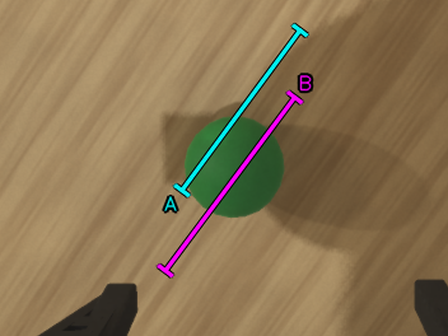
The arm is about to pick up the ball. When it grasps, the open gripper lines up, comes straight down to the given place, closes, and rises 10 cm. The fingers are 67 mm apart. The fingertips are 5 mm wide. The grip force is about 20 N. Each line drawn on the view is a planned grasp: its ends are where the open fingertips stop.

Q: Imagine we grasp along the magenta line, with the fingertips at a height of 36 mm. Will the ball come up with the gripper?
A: No
